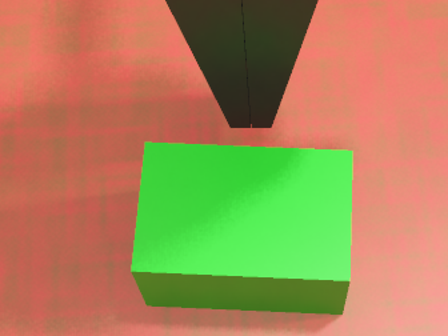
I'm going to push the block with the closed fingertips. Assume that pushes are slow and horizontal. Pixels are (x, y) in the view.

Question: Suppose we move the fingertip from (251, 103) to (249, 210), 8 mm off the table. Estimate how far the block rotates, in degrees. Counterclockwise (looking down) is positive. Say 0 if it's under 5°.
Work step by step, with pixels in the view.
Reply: In the view, it goes mostly down.
The center of mass is at (246, 230). Projected to the push's height, it's at (247, 240).
The push's line passes through the center of mass.
Pushing down, through the center of mass, slides it with almost no turn.
Answer: 0
